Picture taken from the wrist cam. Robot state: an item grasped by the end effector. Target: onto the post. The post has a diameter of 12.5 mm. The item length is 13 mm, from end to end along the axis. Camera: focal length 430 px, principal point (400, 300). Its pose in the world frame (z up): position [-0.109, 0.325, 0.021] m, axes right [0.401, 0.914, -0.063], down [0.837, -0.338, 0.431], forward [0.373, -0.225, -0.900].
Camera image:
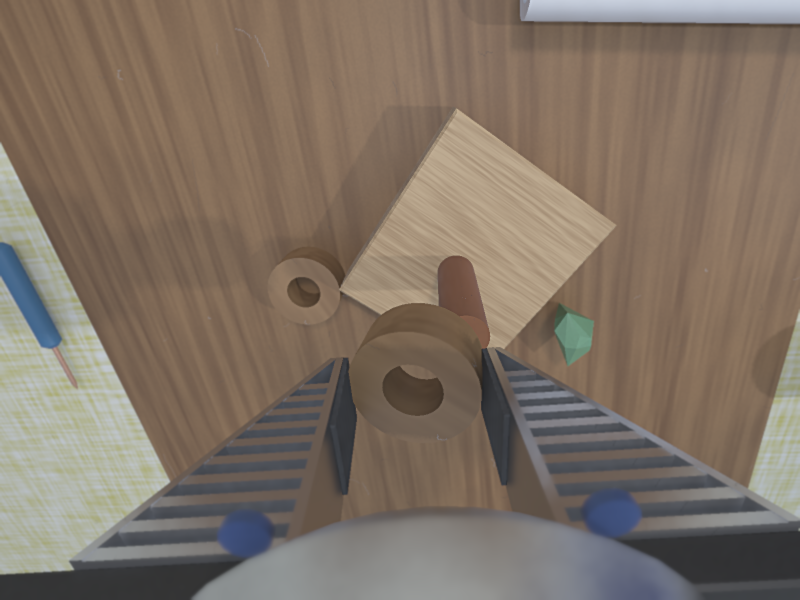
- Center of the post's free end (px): (465, 337)
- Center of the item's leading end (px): (422, 356)
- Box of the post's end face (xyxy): [440, 315, 490, 358]
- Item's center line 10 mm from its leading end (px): (415, 381)
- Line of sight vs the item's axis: 34°
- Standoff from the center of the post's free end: 9 mm
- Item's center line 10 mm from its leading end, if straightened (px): (422, 382)
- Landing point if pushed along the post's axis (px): (423, 336)
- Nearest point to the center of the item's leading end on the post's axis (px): (467, 357)
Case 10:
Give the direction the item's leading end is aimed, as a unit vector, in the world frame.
[0.05, 0.14, -0.99]
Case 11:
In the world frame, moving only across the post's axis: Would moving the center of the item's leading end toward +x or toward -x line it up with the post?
+x
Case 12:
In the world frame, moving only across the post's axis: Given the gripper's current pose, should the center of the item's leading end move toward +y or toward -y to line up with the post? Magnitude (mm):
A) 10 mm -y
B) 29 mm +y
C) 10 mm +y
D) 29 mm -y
C
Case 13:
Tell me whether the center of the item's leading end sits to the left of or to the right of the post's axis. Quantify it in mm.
10 mm left
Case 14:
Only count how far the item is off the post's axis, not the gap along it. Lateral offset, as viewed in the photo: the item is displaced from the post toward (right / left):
Left
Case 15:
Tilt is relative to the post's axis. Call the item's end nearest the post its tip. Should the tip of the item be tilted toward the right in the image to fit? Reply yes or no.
no
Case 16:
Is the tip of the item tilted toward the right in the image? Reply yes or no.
yes
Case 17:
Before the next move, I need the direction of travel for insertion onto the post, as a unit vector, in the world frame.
[0.00, 0.00, -1.00]
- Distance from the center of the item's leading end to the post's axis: 10 mm
